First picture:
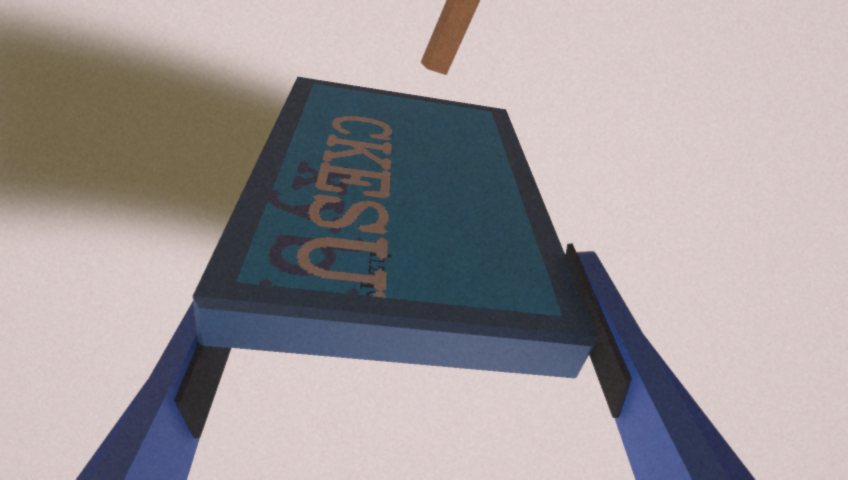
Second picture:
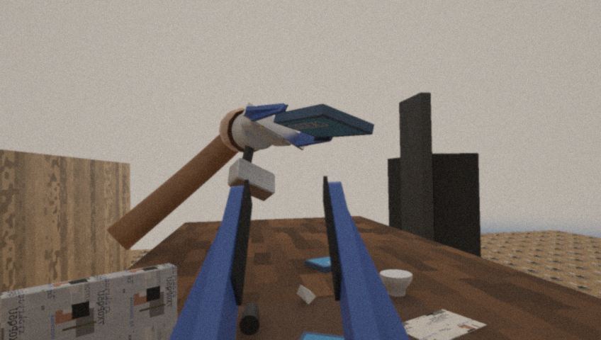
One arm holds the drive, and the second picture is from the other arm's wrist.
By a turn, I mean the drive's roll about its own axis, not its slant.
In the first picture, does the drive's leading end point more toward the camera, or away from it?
away
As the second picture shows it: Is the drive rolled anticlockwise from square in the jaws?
yes
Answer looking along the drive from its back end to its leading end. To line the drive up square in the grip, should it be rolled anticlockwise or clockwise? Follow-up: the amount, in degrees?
anticlockwise, 12°
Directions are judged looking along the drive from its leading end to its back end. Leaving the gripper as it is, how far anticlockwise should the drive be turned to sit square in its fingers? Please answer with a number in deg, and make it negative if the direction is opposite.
-12
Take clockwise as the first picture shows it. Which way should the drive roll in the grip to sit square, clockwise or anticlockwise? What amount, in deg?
anticlockwise, 12°
